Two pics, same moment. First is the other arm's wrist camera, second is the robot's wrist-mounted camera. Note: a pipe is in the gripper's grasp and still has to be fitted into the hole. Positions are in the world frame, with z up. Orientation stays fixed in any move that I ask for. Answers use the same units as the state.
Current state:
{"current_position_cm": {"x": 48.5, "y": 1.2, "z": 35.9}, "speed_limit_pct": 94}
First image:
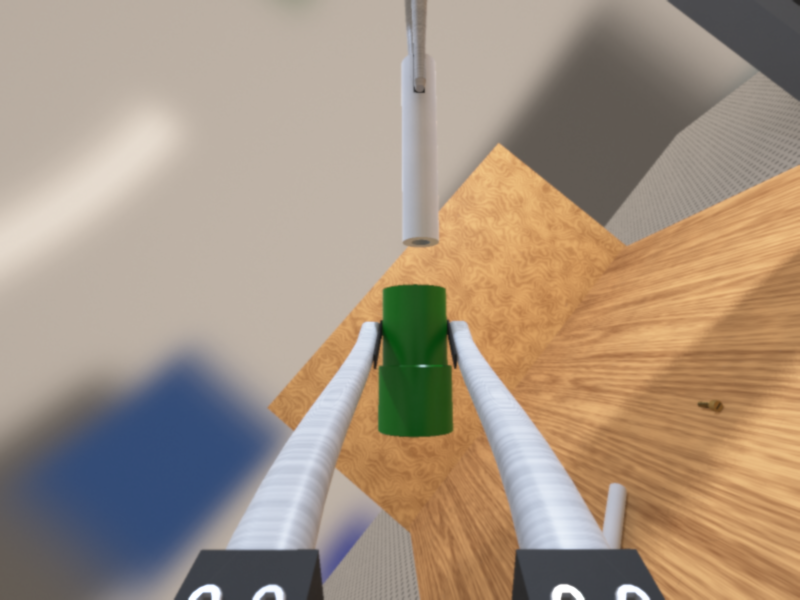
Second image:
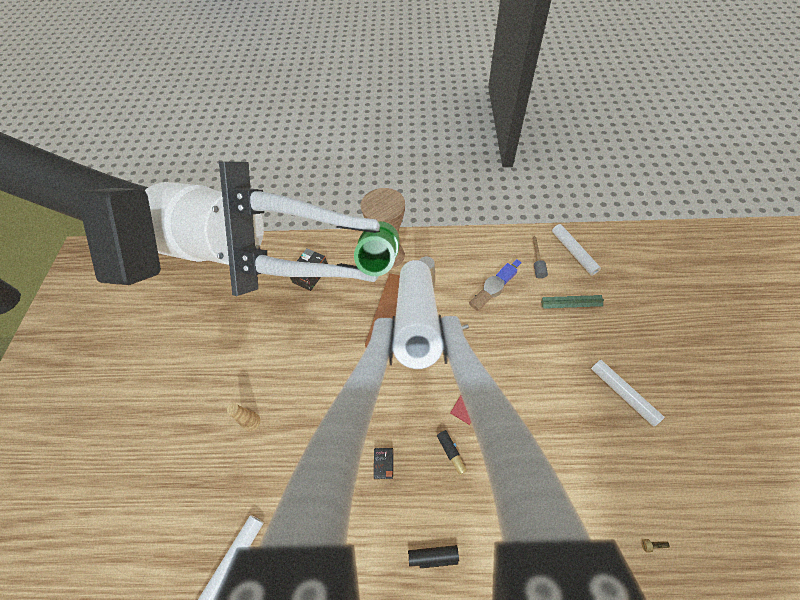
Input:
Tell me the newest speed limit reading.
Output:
94%
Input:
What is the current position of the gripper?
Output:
{"x": 48.5, "y": 1.2, "z": 35.9}
